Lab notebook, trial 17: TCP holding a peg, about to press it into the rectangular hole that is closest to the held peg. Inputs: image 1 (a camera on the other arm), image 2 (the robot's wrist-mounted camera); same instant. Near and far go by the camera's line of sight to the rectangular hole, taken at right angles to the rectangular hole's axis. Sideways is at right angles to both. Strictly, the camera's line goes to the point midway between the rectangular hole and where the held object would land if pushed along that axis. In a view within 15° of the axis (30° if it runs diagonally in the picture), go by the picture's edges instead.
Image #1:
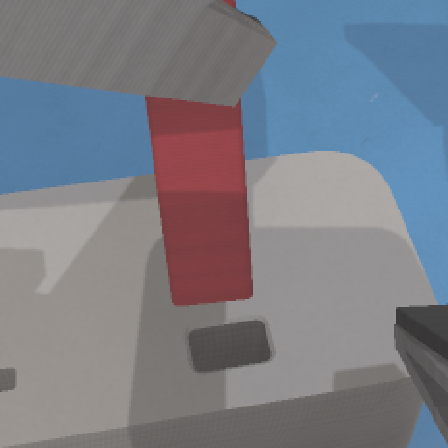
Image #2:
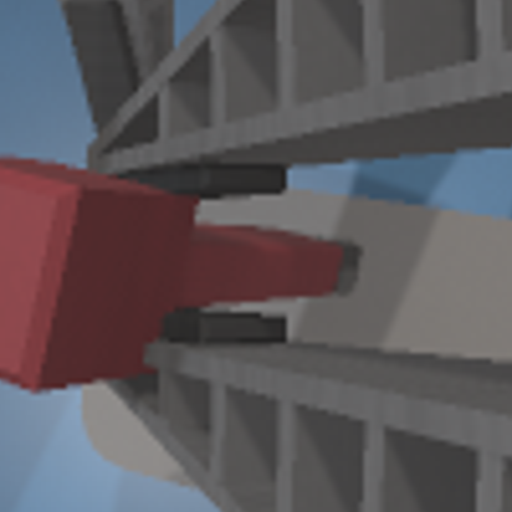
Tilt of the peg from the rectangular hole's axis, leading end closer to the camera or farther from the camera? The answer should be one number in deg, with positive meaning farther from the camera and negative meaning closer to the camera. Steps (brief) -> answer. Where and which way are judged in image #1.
Leading end at (211, 287)
20 mm back along its center line: (199, 160)
If it were straight, that would be at (211, 182)
The difference has a component of 23.7 px farther from the camera
At about 7.02 px/mm, that's 23.7 / 7.02 = 3.4 mm
Its rear end leans asin(3.4 / 20) = 10° that way, so its leading end points closer to the camera
So: -10

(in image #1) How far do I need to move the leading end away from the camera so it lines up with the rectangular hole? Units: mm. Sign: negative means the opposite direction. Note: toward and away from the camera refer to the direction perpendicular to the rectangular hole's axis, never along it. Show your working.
Image #1: leading end at (211, 287), rectangular hole at (229, 343)
Image #2: leading end at (300, 260), rectangular hole at (317, 263)
Let g be the gap along the axis, d the offset away from image #1's camera, and s the offset to the right in image #1
s ≈ -2.4 mm
In image #1 it looks 6.5 mm out along the axis: 0.5 g + 0.86 d + 0.02 s = 6.5
In image #2 it looks 0.7 mm across the axis (down is positive): 0.99 d + 0.12 s = 0.7
Solving: g = 11.4 mm, d = 1.0 mm
So: -1.0

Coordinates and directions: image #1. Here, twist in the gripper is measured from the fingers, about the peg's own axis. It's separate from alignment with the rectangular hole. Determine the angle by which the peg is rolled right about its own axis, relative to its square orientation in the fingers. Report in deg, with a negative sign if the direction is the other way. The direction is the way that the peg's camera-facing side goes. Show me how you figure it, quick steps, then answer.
Across its leading end, its midline runs from (174, 291) to (248, 283)
Square in the fingers, that would run from (176, 298) to (245, 277)
So it's rolled about 14° left
So: -14

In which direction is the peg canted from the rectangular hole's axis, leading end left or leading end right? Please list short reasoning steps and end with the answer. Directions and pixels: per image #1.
Leading end at (211, 287)
20 mm back along its center line: (199, 160)
If it were straight, that would be at (211, 182)
The difference has a component of 12.4 px left
At about 9.13 px/mm, that's 12.4 / 9.13 = 1.4 mm
Its rear end leans asin(1.4 / 20) = 4° that way, so its leading end points right
So: right

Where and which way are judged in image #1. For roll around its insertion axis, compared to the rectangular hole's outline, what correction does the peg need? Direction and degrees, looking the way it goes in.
Counterclockwise 5°

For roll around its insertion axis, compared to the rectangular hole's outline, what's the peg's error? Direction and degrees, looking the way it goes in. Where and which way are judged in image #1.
Clockwise 5°

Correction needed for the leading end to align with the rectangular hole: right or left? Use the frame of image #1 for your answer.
right
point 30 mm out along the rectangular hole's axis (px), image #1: (232, 197)
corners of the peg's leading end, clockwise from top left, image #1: (174, 276), (245, 269), (250, 298), (175, 306)
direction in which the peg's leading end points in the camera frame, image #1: [0.08, 0.84, 0.54]
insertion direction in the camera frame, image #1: [0.01, 0.73, 0.68]
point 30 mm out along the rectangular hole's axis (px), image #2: (222, 210)
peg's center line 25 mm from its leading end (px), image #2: (214, 262)
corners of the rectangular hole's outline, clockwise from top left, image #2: (284, 232), (360, 244), (350, 295), (274, 281)
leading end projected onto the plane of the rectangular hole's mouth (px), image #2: (330, 277)
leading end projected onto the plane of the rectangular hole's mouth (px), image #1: (211, 336)

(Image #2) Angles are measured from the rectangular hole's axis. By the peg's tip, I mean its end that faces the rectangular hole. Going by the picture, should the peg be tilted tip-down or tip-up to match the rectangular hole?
tip-down
